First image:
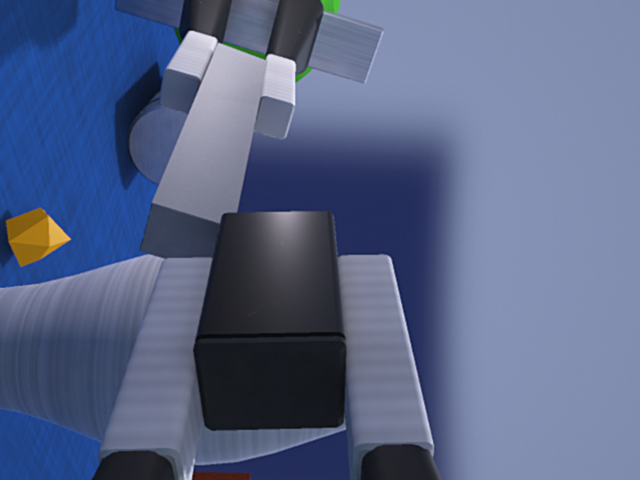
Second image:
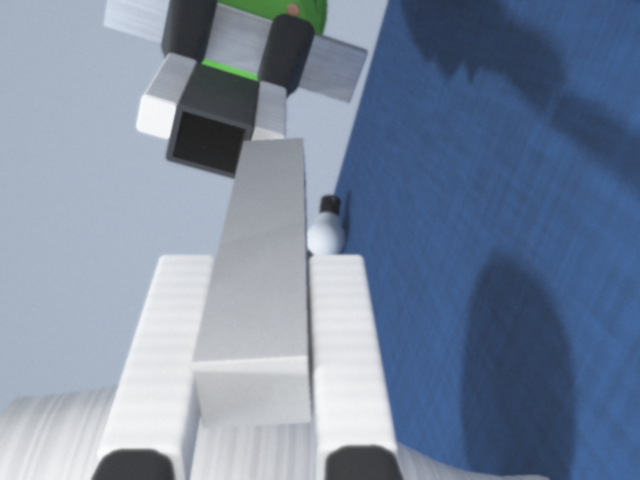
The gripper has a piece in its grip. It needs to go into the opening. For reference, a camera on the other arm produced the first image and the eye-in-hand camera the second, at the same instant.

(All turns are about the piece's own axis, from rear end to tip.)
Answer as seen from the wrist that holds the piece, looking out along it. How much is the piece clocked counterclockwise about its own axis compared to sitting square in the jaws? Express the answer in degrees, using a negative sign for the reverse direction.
4
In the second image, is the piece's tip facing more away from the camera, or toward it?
away
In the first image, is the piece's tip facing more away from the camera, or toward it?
toward
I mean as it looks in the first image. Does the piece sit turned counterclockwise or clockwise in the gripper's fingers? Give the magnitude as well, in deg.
clockwise, 4 degrees
